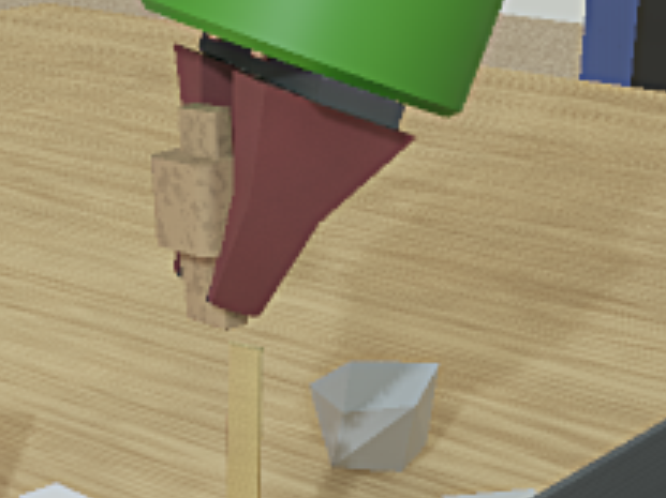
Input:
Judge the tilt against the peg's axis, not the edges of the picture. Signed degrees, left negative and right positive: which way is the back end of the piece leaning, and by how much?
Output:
-4.0°

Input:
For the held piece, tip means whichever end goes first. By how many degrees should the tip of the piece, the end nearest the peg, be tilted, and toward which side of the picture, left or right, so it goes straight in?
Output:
4.0° to the left

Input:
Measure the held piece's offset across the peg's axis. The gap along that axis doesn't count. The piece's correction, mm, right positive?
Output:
7.1 mm
